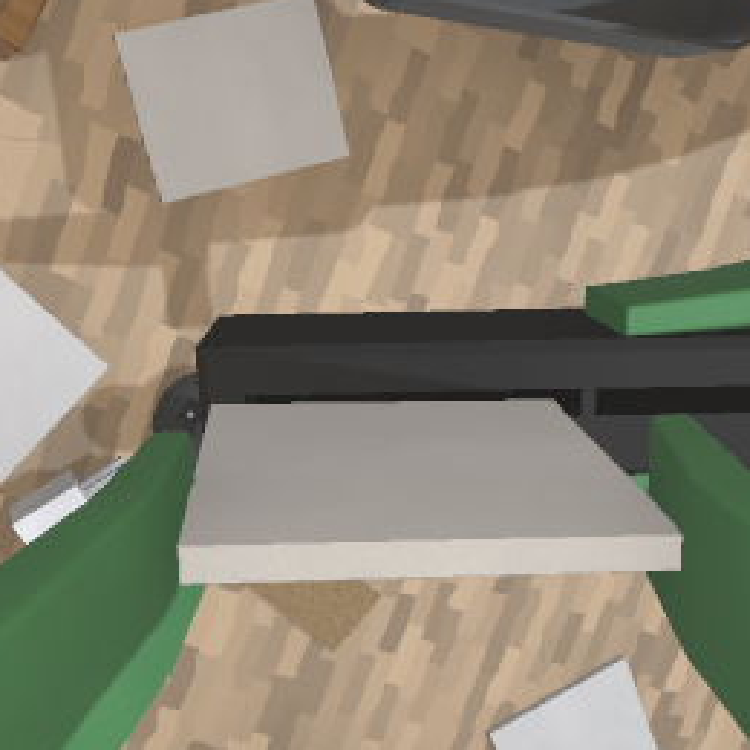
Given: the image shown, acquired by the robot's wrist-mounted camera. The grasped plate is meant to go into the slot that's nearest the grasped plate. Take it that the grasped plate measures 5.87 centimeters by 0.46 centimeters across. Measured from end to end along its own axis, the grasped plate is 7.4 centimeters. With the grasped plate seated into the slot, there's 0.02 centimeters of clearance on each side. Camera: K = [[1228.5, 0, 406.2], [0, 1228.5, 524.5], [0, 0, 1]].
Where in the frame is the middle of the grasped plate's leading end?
[383, 414]
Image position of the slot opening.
[413, 406]
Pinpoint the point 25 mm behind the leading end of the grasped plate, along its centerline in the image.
[397, 451]
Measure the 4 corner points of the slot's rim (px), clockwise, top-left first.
[244, 395], [582, 388], [581, 416], [246, 423]
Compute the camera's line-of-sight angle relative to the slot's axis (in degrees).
15°
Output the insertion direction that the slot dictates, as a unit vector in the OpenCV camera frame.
[0.00, -0.35, 0.94]
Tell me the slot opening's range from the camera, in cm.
21.7 cm
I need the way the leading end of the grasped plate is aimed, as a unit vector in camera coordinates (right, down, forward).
[-0.10, -0.31, 0.95]
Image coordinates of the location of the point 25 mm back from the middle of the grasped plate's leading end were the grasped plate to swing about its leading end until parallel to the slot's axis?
[380, 458]
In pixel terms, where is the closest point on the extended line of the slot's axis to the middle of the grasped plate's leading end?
[413, 414]
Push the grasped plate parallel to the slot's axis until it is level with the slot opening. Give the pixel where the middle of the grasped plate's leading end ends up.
[384, 406]
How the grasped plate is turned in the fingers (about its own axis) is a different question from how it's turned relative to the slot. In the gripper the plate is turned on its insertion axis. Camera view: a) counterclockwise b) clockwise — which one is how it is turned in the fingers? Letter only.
b
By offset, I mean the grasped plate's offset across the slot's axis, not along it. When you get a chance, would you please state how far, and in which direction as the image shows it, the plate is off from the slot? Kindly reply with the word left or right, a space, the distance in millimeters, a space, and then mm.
left 5.1 mm
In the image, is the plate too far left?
Yes
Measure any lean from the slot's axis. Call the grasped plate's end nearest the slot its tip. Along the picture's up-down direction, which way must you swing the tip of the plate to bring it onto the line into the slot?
Upward
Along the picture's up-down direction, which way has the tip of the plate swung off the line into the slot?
Downward
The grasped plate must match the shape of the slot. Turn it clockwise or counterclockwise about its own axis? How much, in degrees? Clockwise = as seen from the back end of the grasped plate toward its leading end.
Counterclockwise, 2°
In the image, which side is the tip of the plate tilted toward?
Left
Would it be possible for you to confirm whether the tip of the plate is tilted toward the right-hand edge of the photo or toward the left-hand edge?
It is tilted toward the left-hand edge.
